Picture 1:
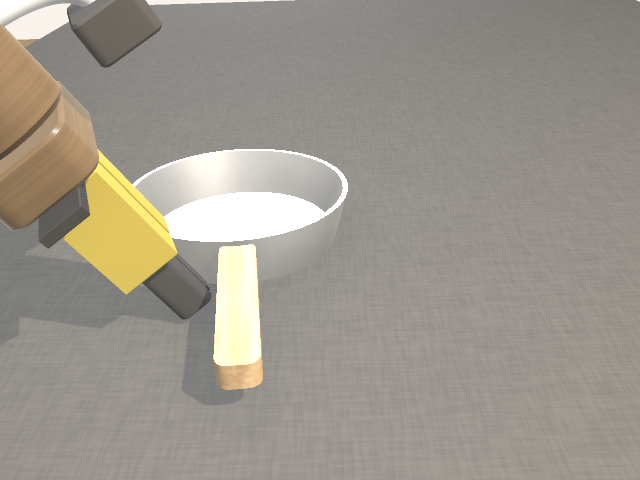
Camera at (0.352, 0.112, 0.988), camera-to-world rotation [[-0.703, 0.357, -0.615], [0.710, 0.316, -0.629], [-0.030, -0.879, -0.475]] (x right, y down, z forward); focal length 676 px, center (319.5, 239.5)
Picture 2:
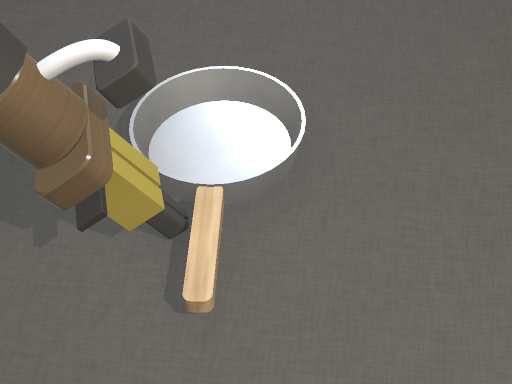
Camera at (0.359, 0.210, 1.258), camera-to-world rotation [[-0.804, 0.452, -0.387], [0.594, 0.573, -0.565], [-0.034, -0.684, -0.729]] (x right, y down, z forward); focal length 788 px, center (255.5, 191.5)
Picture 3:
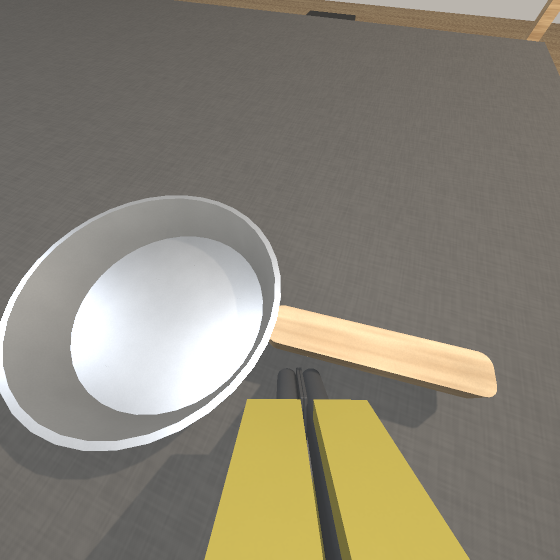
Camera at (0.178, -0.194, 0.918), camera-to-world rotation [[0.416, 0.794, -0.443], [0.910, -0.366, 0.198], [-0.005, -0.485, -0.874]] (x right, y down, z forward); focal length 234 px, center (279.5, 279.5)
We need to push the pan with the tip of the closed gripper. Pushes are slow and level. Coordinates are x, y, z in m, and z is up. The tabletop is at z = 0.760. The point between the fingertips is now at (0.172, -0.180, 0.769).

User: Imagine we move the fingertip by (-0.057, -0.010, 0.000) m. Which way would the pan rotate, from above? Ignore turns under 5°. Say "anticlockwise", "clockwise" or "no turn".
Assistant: anticlockwise
